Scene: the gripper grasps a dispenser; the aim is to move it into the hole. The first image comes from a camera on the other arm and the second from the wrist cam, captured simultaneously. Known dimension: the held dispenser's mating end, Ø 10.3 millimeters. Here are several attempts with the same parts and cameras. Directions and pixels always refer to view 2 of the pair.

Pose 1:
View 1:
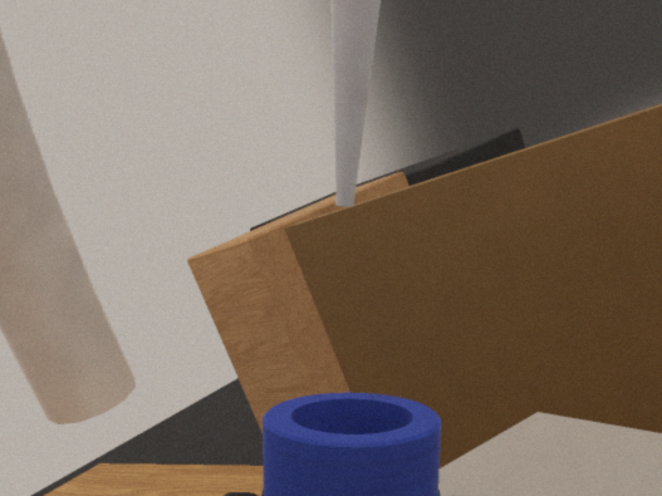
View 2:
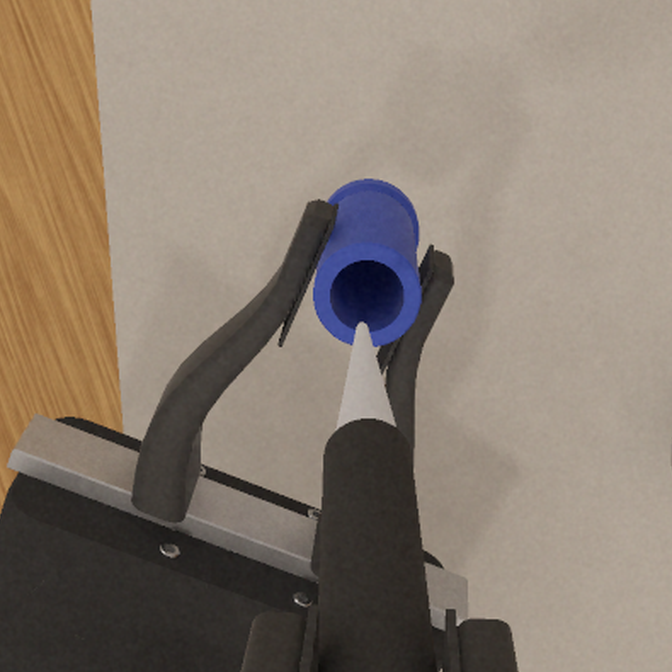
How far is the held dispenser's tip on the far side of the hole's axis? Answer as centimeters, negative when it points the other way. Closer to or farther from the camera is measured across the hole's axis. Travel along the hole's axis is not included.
-0.14
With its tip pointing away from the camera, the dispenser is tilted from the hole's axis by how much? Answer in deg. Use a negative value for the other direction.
-3
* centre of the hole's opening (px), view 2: x=367, y=296
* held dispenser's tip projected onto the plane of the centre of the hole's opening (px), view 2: x=363, y=289

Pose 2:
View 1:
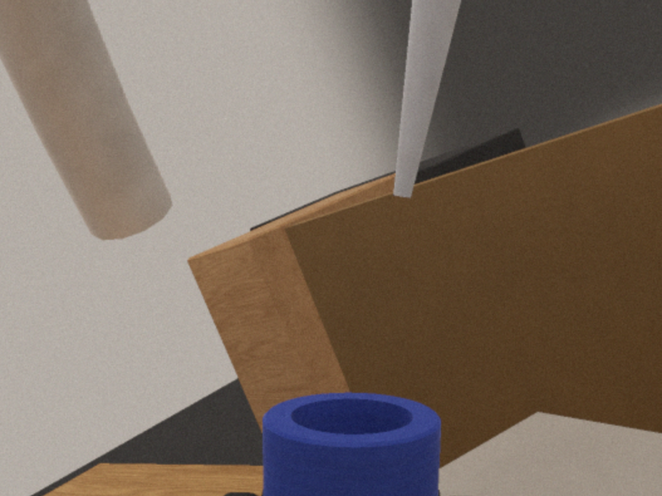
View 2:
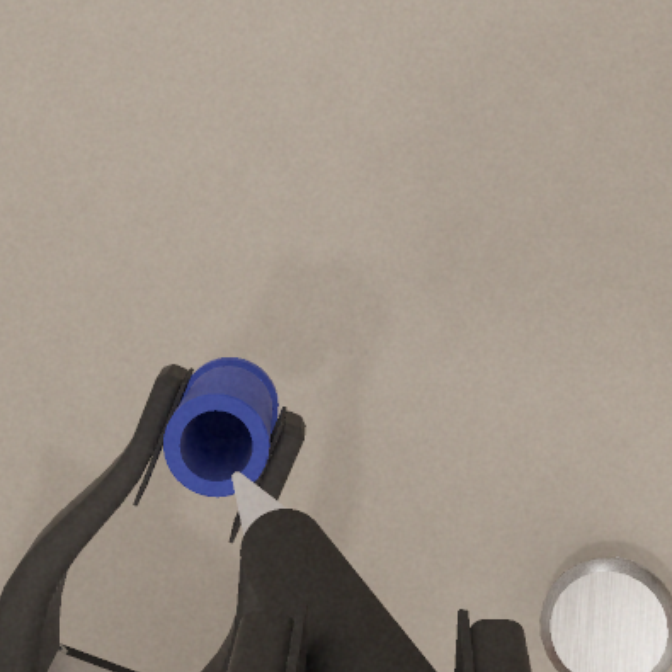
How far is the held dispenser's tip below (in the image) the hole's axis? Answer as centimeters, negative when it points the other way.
0.13
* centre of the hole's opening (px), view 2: x=216, y=446
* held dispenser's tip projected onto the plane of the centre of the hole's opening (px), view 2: x=242, y=451
